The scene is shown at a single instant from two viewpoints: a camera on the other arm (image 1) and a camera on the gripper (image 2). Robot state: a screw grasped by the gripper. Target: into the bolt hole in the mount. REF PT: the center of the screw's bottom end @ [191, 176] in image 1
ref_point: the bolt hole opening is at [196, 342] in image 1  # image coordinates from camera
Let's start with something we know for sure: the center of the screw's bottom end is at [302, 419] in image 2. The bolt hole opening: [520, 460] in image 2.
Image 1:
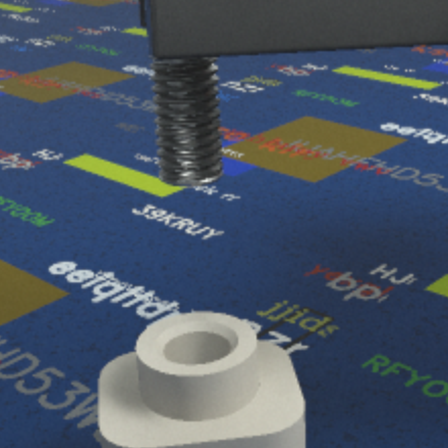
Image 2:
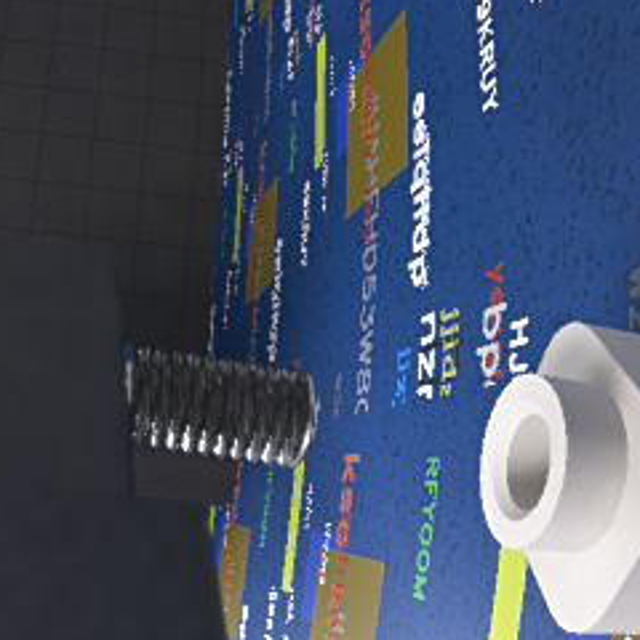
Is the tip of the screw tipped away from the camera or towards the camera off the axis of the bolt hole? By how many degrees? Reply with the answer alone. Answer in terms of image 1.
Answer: Towards, 3°
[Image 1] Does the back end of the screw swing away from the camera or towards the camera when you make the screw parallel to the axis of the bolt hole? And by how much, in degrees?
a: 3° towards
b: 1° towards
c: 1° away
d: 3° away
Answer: a
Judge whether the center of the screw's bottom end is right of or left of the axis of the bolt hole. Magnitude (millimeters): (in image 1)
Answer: Right, 1.6 mm
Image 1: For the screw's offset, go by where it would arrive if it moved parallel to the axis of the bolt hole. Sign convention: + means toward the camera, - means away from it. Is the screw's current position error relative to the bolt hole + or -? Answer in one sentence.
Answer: The error is -.
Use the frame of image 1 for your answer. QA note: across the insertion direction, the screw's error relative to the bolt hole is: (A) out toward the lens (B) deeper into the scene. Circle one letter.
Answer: B
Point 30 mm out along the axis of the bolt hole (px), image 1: [188, 233]
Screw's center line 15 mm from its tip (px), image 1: [187, 115]
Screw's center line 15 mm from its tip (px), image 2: [211, 405]
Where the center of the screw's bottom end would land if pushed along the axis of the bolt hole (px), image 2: [533, 446]
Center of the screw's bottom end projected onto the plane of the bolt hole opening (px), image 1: [202, 332]
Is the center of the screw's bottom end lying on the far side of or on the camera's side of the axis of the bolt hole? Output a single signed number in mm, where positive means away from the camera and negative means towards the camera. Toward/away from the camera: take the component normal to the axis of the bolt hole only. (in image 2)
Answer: -4.1
